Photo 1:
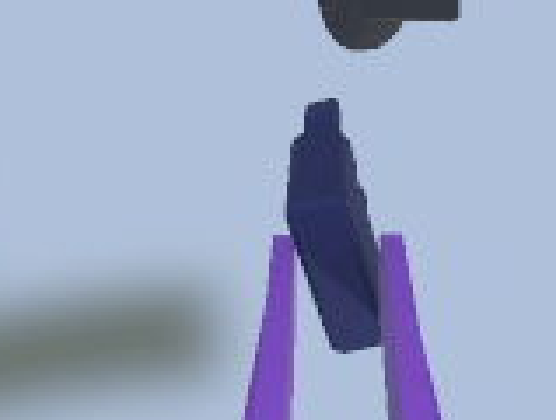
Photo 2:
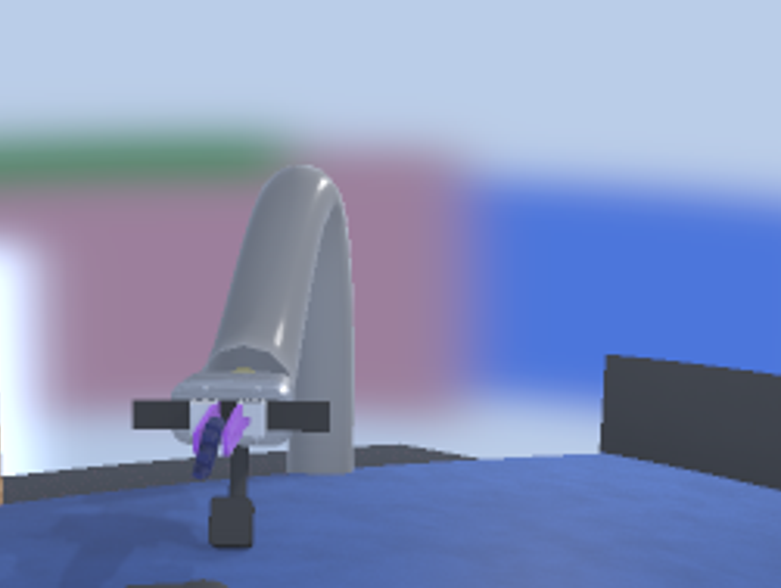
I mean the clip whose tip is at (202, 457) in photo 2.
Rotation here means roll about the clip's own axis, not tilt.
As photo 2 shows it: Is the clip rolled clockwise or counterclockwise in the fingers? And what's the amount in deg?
15° clockwise

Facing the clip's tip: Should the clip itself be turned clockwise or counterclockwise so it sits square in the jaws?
Counterclockwise

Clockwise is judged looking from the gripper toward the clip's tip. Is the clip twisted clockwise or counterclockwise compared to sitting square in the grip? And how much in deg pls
15° counterclockwise

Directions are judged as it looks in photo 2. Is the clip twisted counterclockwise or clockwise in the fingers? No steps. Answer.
Clockwise
